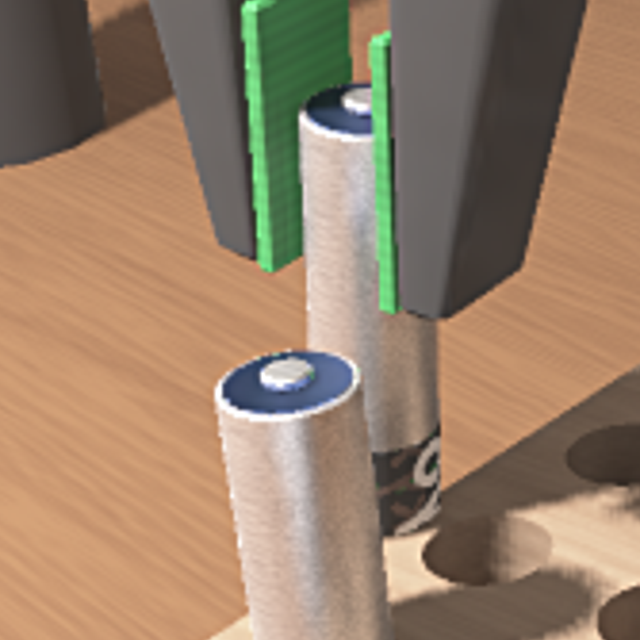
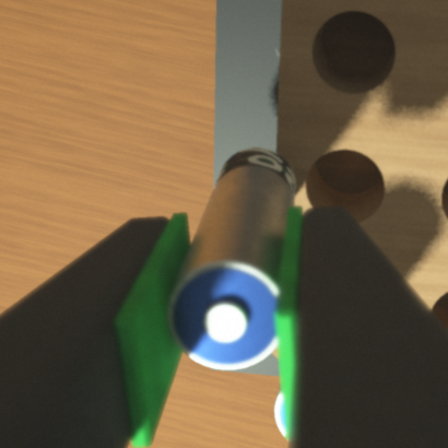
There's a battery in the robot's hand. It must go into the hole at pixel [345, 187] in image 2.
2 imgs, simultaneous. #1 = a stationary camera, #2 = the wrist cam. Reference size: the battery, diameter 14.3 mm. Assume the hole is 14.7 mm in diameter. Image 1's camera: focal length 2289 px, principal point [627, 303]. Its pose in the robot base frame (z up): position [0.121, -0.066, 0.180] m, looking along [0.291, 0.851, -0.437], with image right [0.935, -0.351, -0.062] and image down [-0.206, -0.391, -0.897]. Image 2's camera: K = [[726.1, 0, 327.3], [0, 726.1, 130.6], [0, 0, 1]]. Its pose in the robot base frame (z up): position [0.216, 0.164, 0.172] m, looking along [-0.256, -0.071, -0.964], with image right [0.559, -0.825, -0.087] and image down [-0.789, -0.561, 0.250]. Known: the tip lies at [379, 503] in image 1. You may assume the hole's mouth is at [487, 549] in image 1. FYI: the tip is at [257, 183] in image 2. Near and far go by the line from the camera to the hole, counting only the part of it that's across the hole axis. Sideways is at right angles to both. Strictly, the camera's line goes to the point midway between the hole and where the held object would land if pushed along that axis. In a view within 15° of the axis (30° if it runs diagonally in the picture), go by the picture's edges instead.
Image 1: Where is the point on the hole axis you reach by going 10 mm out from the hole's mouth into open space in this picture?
[479, 471]
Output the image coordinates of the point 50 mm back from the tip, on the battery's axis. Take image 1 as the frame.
[367, 107]
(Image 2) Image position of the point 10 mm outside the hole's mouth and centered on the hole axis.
[341, 206]
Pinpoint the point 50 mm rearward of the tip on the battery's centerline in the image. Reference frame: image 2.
[226, 318]
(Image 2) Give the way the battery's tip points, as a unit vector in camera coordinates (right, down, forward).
[-0.02, -0.25, 0.97]
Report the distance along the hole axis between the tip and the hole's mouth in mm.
0.8 mm
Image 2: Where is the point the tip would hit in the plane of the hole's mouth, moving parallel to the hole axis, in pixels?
[257, 182]
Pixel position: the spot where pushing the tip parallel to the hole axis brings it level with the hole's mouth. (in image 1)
[379, 509]
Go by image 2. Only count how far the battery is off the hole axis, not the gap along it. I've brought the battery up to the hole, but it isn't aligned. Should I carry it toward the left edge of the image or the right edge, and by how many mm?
The right edge, 15.5 mm
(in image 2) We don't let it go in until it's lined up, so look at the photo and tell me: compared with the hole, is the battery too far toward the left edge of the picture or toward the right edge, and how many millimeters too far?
Toward the left edge, 15.5 mm
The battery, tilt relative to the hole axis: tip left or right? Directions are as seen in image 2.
Left
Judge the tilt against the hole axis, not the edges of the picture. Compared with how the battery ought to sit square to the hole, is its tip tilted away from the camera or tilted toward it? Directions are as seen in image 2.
Away from the camera
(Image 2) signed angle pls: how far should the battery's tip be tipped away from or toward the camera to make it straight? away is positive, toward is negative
-2°
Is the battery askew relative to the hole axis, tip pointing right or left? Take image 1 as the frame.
Left
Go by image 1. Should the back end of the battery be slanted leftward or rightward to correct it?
It should be slanted leftward.
